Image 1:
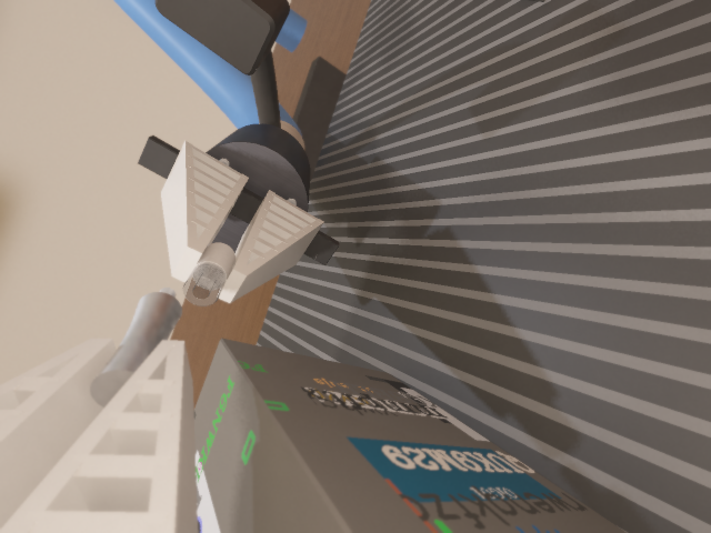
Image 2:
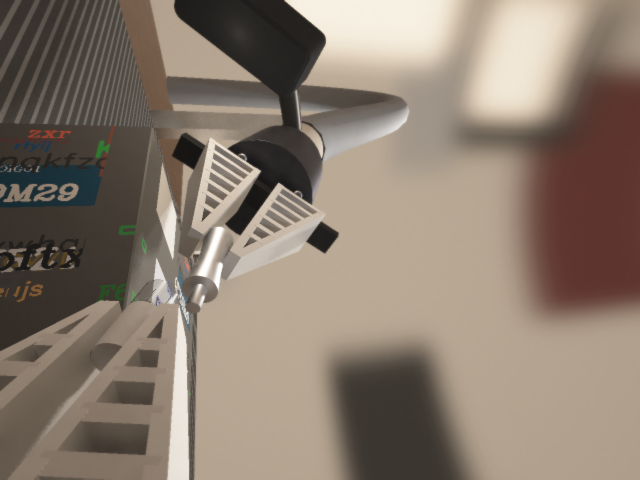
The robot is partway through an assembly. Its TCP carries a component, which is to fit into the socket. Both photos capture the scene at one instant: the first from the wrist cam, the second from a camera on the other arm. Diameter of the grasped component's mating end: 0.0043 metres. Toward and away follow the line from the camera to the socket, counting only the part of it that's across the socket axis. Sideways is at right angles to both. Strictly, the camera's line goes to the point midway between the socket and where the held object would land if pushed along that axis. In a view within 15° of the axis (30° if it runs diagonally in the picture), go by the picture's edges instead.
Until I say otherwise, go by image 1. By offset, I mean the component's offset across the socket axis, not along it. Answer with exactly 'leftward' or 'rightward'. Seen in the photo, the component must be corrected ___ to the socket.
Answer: rightward

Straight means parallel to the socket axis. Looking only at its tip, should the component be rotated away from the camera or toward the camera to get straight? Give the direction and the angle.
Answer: Toward the camera, 3.8°

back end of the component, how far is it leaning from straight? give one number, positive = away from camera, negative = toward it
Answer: -3.8°

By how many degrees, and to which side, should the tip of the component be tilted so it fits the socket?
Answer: 4.7° to the right

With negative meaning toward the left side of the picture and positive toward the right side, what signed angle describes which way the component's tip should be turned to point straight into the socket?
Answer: +4.7°
